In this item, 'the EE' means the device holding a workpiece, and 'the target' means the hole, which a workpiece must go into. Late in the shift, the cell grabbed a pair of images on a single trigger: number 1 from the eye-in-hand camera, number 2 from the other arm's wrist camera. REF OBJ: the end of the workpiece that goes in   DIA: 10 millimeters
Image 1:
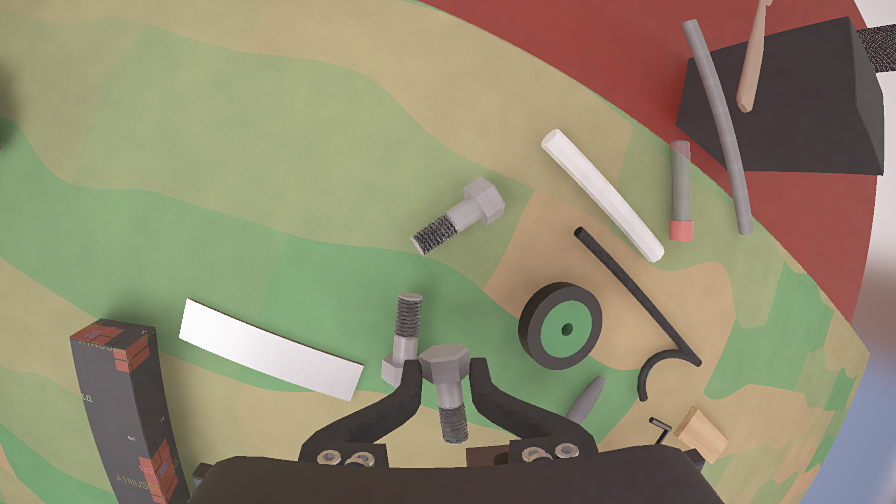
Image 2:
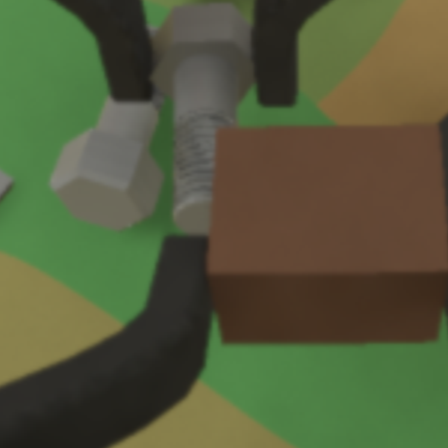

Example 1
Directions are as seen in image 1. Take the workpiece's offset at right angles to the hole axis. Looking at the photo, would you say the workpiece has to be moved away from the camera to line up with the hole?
No
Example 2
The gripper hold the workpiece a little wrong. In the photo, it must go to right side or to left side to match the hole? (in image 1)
Right side
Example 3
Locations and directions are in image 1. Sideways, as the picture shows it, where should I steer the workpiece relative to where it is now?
Further right
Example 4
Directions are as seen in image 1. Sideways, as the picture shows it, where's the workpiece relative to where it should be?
Too far left
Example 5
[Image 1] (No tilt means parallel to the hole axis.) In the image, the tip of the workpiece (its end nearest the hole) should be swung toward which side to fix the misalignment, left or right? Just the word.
left
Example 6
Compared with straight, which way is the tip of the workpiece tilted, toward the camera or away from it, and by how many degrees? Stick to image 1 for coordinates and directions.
Toward the camera, 5°
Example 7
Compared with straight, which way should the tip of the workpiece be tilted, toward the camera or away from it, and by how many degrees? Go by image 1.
Away from the camera, 5°
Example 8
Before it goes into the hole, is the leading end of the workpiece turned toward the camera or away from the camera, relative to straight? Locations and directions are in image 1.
toward
